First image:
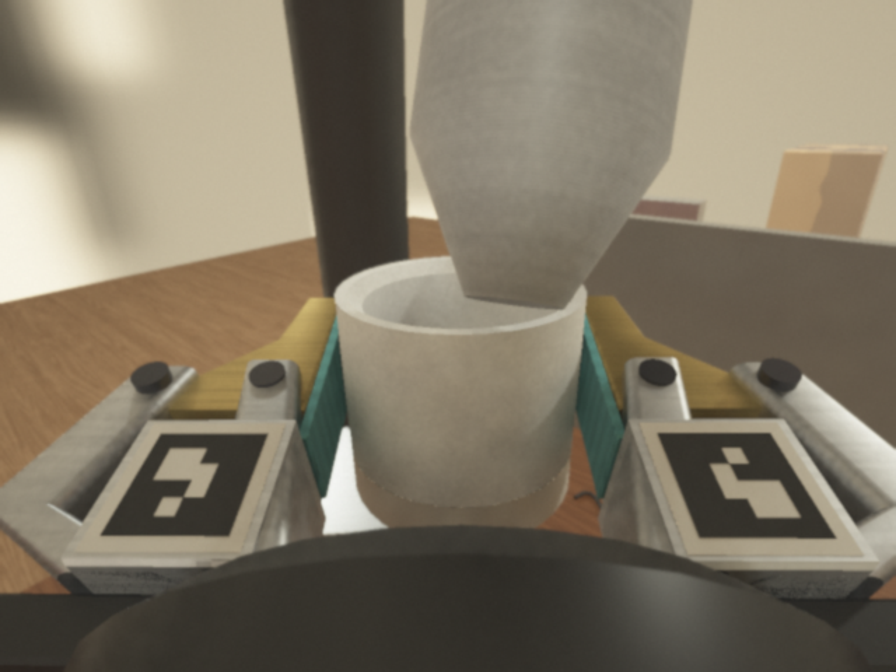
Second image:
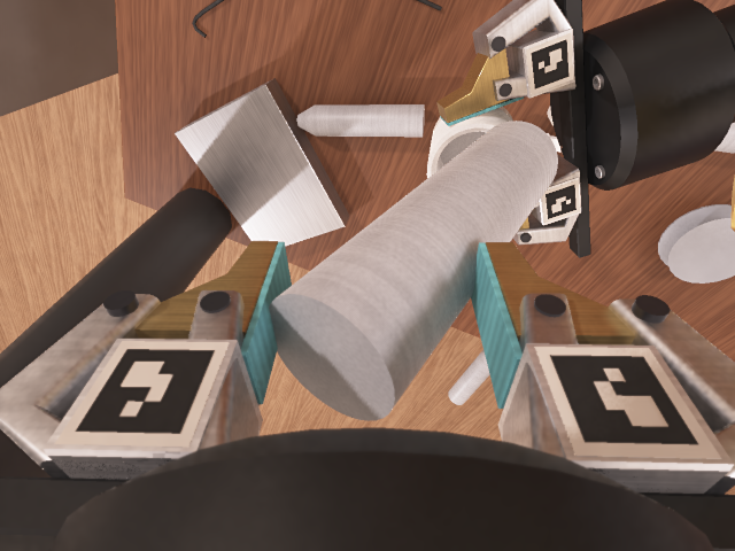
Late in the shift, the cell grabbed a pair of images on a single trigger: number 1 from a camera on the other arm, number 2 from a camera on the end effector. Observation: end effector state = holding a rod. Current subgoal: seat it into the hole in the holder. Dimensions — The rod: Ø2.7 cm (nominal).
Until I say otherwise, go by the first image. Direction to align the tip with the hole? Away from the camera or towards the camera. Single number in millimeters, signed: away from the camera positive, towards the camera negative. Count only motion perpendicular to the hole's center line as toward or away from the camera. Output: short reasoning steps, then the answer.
The first image: tip at (513, 303), hole at (459, 286)
The second image: tip at (528, 148), hole at (474, 171)
Let g be the gap along the axis, d the offset away from the first image's camera, and s the offset to the right in the first image
s ≈ 6.7 mm
In the first image it looks -1.8 mm out along the axis: 0.95 g + 0.3 d - 0.01 s = -1.8
In the second image it looks 18.8 mm across the axis (right is positive): -1.0 d - 0.09 s = 18.8
Solving: g = 4.3 mm, d = -19.4 mm
Answer: 19.4

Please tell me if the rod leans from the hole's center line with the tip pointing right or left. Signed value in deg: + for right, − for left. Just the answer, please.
-7

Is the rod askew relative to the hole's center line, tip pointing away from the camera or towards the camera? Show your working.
If it were straight, the rod would be seen about 71° from end-on
It's seen about 93° from end-on
Its back end leans 93 - 71 = 22° away from the camera, so its tip points towards the camera
Answer: towards
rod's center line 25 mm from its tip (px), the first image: (545, 70)
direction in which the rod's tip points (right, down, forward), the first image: [-0.13, 0.99, 0.02]
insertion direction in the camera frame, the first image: [0.02, 0.92, 0.39]
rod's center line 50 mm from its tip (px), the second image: (474, 204)
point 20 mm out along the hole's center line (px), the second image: (475, 195)
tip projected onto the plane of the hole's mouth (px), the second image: (526, 143)
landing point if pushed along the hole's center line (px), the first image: (512, 339)
